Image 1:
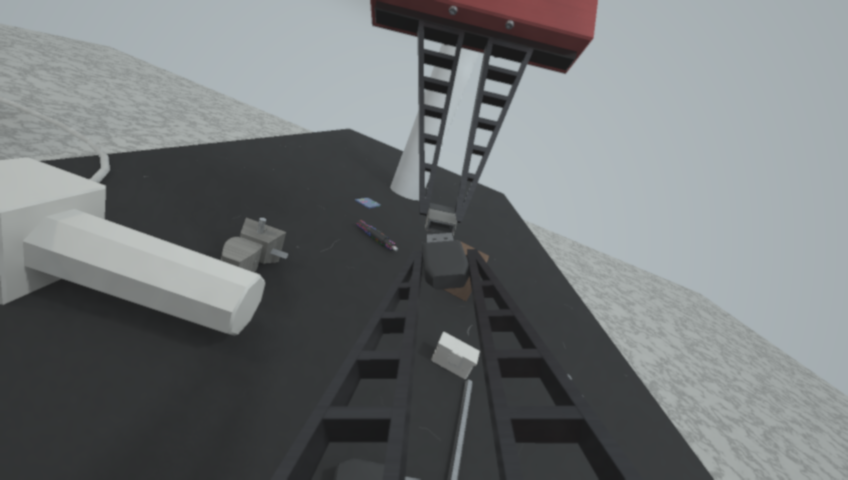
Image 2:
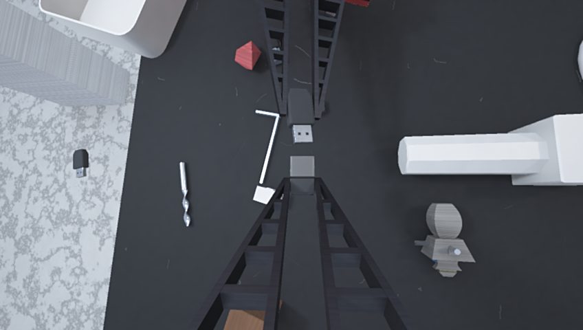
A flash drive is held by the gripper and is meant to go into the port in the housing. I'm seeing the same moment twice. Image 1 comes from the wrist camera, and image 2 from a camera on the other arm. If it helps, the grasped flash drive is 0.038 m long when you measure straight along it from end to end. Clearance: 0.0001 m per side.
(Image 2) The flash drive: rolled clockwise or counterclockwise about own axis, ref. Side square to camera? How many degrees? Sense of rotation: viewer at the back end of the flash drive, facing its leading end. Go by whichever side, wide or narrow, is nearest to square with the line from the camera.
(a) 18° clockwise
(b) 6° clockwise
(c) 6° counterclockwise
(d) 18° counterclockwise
d
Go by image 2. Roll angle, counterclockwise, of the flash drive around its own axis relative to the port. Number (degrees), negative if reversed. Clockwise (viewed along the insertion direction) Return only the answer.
15
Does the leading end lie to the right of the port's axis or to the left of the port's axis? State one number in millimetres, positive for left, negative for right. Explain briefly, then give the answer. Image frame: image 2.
Leading end at [303, 143], port at [302, 157]
Gap along the axis ≈ 9.8 mm
Pushed straight in, it lands at [303, 157]
Its miss has a component of 1.0 px right
Scale that way ≈ 1.55 px/mm
Offset = 1.0 / 1.55 = 0.6 mm
Final answer: -0.6
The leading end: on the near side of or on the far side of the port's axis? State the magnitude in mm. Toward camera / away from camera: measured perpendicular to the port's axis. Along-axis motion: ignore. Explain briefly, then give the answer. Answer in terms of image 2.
Image 2: leading end at [303, 143], port at [302, 157]
Image 1: leading end at [439, 237], port at [440, 227]
Let g be the gap along the axis, d the offset away from image 2's camera, and s the offset to the right in image 2
s ≈ 0.6 mm
In image 2 it looks 9.2 mm out along the axis: 0.97 g - 0.24 d = 9.2
In image 1 it looks 5.0 mm out along the axis: 0.41 g + 0.89 d - 0.23 s = 5.0
Solving: g = 9.8 mm, d = 1.3 mm
Final answer: 1.3 mm to the far side
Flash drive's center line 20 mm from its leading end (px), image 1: [443, 258]
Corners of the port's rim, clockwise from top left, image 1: [430, 220], [453, 225], [451, 233], [428, 228]
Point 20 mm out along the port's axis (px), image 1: [441, 245]
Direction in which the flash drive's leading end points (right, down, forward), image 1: [-0.06, -0.45, 0.89]
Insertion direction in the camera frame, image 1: [0.04, -0.44, 0.90]
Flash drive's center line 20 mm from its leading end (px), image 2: [300, 114]
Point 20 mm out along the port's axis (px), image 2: [302, 127]
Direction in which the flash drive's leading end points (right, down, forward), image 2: [0.09, 0.97, -0.20]
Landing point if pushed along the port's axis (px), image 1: [439, 229]
